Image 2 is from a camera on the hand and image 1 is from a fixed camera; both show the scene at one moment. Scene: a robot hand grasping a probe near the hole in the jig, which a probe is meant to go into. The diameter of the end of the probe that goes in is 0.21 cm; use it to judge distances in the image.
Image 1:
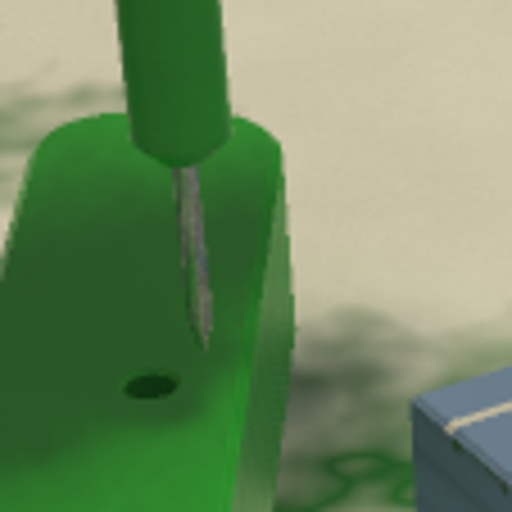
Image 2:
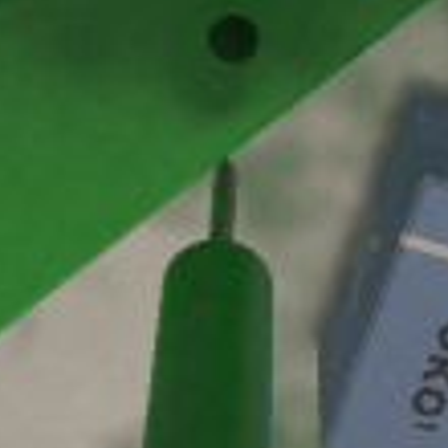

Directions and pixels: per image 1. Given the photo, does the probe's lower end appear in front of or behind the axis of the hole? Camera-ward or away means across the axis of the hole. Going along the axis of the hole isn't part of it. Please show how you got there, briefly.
Image 1: tip at (203, 350), hole at (149, 383)
Image 2: tip at (226, 157), hole at (233, 41)
Let g be the gap along the axis, d the offset away from image 1's camera, and s the offset to the right in image 1
s ≈ 5.0 mm
In image 1 it looks 2.4 mm out along the axis: 0.87 g + 0.5 d = 2.4
In image 2 it looks 10.0 mm out along the axis: 0.42 g - 0.71 d + 0.56 s = 10.0
Solving: g = 6.4 mm, d = -6.4 mm
So: In front

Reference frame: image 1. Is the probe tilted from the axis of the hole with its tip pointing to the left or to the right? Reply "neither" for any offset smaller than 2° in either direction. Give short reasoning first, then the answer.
Tip at (203, 350)
30 mm back along its center line: (170, 26)
If it were straight, that would be at (172, 26)
The difference has a component of 1.8 px to the left
At about 12.28 px/mm, that's 1.8 / 12.28 = 0.1 mm
Its back end leans asin(0.1 / 30) = 0° that way
So: neither
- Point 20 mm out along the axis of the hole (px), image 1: (127, 180)
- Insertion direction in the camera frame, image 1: [0.01, 0.76, 0.65]
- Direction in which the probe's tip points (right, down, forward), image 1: [0.02, 0.76, 0.65]
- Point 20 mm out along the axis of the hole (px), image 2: (226, 150)
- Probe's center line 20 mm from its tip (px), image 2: (218, 284)
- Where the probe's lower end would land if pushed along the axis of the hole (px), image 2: (228, 123)
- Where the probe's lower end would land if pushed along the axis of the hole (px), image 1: (209, 414)
